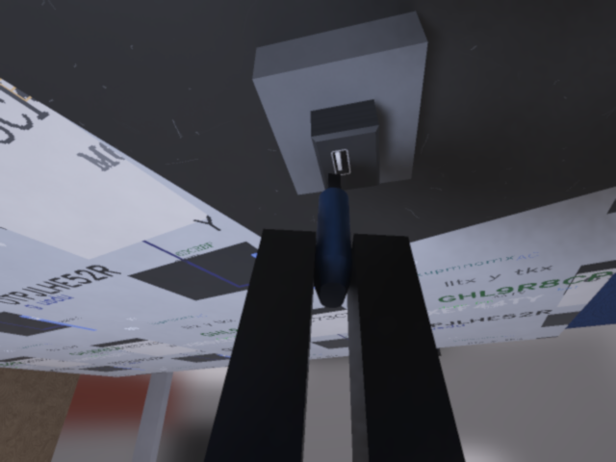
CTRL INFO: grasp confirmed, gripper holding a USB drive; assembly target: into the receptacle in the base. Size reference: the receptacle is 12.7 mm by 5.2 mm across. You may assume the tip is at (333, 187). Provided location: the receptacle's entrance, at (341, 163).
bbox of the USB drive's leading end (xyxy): [326, 172, 340, 200]
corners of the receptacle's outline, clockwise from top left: (332, 152), (346, 149), (349, 173), (336, 175)
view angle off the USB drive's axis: 35°
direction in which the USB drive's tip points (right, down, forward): [0.06, -0.68, 0.73]
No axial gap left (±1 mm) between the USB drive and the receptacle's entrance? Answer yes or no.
no
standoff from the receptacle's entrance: 10.9 mm
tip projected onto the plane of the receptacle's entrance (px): (331, 164)
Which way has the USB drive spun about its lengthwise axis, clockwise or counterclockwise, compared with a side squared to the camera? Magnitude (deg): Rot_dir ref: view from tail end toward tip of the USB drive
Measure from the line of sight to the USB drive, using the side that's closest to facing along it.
3° clockwise
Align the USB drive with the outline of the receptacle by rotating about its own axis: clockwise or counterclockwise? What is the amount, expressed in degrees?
12° counterclockwise
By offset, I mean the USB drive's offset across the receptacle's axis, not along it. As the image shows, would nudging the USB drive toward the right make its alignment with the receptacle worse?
No
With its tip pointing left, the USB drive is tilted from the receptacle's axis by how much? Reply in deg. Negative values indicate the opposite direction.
-2
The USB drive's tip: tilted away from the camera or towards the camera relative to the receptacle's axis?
away
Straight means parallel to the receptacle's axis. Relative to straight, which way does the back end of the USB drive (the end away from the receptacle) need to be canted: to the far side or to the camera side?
Far side
